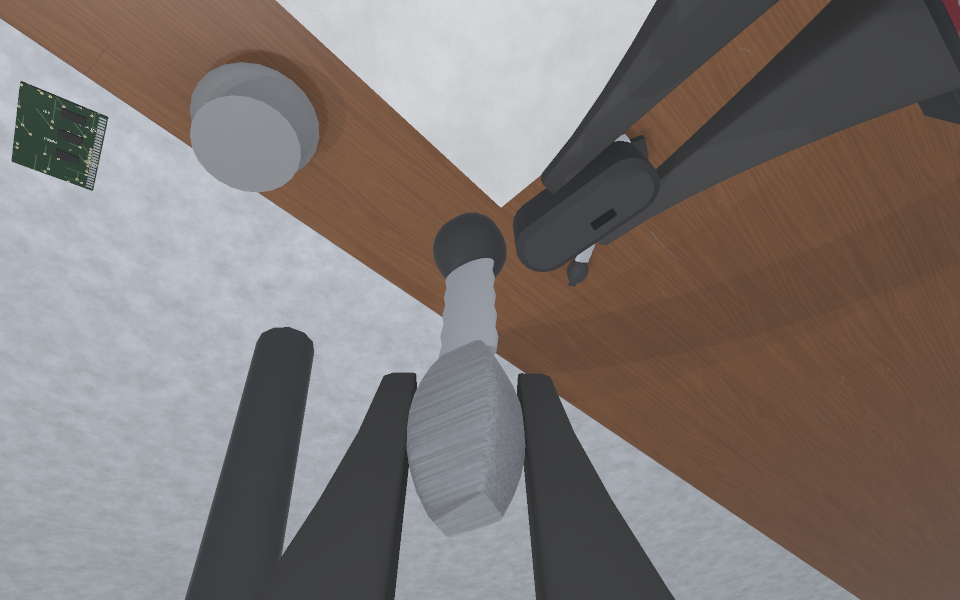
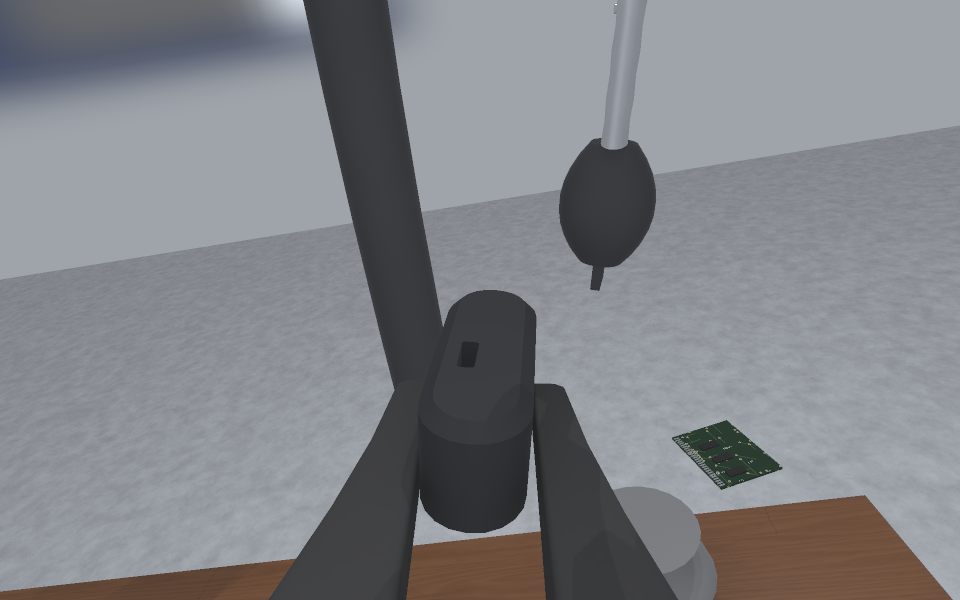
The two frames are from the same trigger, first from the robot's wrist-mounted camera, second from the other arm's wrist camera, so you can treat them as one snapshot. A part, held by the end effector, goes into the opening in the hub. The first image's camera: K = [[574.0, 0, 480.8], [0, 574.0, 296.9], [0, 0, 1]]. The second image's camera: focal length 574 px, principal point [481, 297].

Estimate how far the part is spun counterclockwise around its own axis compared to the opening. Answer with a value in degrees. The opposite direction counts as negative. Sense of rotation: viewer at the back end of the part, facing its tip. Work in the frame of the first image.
-11
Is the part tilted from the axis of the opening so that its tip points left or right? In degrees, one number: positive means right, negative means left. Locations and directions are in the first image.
0
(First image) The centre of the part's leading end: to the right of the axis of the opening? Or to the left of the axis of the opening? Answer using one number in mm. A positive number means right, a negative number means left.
-31.4
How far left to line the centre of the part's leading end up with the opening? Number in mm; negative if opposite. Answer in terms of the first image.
-31.4
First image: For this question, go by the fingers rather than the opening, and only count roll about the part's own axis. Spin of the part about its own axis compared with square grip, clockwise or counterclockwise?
Counterclockwise
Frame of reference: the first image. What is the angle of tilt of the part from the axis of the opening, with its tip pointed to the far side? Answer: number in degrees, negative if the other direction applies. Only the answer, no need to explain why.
0
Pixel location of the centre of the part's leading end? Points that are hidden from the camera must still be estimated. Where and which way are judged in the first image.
[470, 223]
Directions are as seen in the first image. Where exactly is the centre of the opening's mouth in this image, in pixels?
[603, 219]
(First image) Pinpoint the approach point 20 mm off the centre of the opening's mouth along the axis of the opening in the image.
[621, 256]
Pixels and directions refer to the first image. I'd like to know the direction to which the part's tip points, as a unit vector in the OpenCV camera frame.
[-0.01, -0.52, 0.86]
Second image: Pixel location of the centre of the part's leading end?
[596, 283]
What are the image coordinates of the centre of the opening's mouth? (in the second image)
[468, 354]
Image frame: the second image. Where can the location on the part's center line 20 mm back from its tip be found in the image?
[610, 170]
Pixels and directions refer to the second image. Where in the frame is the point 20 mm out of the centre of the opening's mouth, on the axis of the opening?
[470, 215]
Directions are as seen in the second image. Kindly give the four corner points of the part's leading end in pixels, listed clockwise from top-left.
[594, 276], [603, 278], [599, 291], [589, 289]
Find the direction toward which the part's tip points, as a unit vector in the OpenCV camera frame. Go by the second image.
[-0.03, 0.90, 0.44]
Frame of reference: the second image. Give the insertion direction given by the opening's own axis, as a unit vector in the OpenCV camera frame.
[-0.03, 0.90, 0.44]
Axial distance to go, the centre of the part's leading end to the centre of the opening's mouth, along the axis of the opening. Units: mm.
0.3 mm
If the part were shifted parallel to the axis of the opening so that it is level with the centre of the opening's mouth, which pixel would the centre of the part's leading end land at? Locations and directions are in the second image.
[596, 285]
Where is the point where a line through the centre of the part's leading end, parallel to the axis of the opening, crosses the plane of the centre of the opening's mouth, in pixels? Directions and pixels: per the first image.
[470, 223]
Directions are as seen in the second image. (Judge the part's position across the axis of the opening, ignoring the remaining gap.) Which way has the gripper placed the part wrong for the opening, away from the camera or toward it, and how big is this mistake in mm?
Away from the camera, 26.2 mm.
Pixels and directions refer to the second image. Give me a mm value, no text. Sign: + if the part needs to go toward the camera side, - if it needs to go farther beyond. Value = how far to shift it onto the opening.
26.2
